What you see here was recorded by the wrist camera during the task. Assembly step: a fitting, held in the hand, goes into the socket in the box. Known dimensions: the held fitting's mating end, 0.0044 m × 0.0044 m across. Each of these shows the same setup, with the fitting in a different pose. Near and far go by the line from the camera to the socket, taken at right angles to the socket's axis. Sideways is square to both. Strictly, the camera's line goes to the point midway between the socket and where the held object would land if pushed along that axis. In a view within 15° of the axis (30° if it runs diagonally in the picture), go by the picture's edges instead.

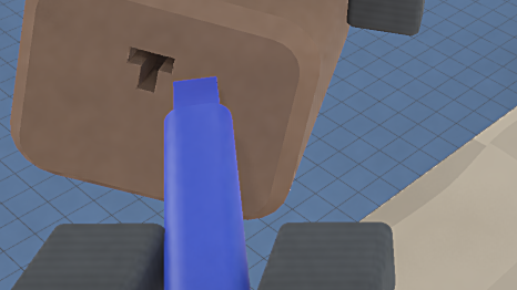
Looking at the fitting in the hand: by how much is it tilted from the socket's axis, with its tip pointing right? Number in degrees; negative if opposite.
-17

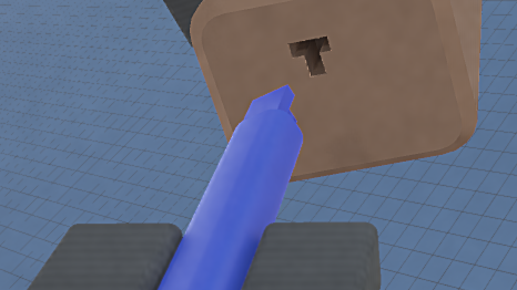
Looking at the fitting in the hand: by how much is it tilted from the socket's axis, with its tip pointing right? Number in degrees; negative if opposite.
0
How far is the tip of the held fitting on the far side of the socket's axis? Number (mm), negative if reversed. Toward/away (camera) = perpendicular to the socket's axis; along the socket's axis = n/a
-0.4

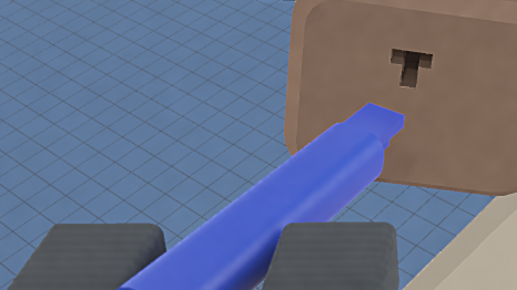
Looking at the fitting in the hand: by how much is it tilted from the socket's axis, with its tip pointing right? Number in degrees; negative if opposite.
23
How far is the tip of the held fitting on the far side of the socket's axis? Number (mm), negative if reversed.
0.7
